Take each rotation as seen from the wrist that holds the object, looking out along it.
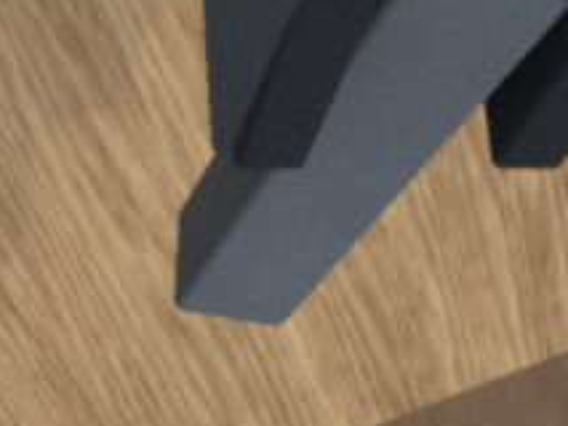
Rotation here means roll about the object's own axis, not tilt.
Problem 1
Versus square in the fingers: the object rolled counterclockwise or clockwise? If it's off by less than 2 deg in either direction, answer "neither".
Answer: clockwise
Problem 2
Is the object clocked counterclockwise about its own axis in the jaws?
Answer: no
